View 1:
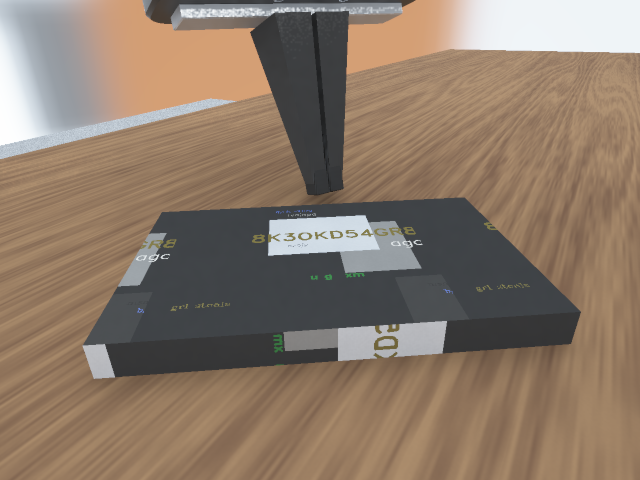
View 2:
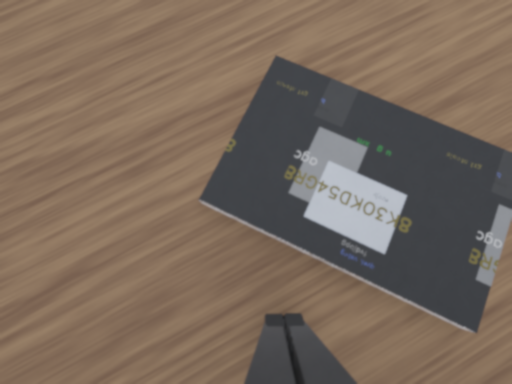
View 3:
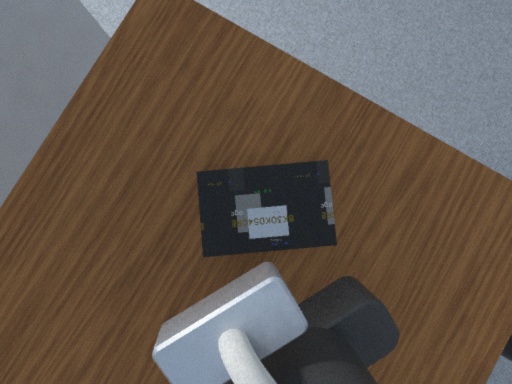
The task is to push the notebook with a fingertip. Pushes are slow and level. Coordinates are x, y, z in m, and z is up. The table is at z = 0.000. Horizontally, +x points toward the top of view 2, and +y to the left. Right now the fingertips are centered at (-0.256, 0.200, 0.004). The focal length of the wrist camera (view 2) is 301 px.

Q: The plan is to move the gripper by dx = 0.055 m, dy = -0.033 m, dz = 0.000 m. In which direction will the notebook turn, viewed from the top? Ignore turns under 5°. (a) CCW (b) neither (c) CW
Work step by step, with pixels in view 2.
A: The push goes from (283, 324) to (346, 207).
In view 2, it goes mostly up.
The center of mass is at (361, 182).
The push's line passes through the center of mass.
Pushing up, through the center of mass, slides it with almost no turn.
Answer: b
